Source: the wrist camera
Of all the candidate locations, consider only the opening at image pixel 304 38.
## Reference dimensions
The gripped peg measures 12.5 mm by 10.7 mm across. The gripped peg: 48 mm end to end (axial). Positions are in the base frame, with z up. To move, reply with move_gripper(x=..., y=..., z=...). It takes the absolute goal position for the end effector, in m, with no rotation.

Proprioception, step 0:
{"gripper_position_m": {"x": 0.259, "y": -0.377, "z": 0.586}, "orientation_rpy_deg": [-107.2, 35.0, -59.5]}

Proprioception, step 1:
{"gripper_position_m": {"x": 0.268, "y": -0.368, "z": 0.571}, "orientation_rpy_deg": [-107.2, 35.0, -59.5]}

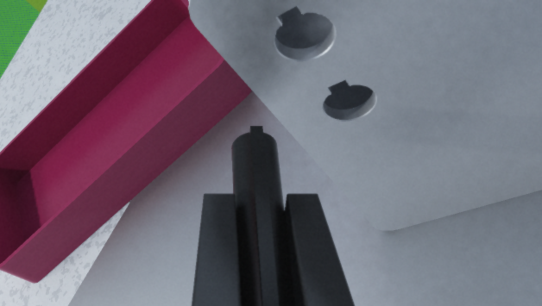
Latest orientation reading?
[-107.2, 35.0, -59.5]
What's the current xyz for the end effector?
{"x": 0.268, "y": -0.368, "z": 0.571}
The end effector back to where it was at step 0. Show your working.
Now at {"x": 0.268, "y": -0.368, "z": 0.571}
Move by {"x": -0.009, "y": -0.009, "z": 0.015}
x: 0.268 - 0.009 = 0.259
y: -0.368 - 0.009 = -0.377
z: 0.571 + 0.015 = 0.586
Final answer: move_gripper(x=0.259, y=-0.377, z=0.586)
